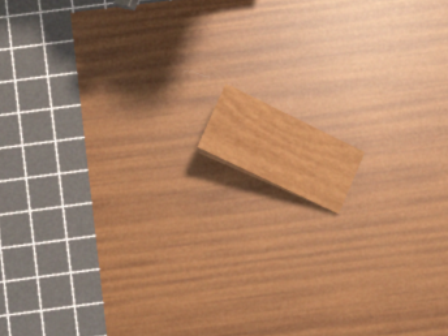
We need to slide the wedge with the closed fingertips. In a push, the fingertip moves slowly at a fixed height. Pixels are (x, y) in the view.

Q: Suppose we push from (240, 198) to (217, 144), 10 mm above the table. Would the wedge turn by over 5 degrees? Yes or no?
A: Yes
